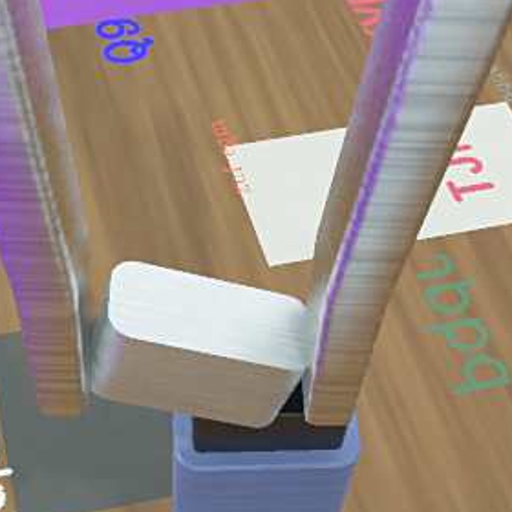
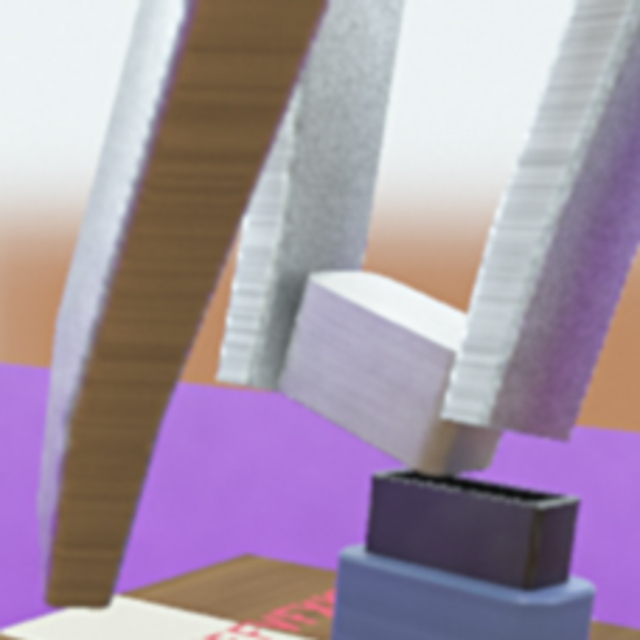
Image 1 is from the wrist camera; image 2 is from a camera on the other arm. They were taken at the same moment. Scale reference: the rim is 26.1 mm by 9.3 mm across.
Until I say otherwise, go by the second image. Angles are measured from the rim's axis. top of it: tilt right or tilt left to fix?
left
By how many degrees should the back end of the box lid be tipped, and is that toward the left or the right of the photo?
12°, toward the left.
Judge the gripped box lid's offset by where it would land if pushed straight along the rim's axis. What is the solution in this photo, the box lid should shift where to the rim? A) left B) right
B
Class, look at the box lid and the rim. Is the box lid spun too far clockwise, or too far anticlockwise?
clockwise
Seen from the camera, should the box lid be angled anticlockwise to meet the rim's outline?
Yes
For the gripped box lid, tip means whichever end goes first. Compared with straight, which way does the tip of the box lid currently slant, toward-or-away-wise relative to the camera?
Away from the camera
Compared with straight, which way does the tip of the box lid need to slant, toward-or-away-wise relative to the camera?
Toward the camera
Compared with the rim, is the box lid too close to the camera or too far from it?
Too far
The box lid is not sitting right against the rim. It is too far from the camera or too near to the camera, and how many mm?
Too far from the camera, by 8.2 mm.
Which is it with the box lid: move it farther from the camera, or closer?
Move it closer to the camera, 8.2 mm.
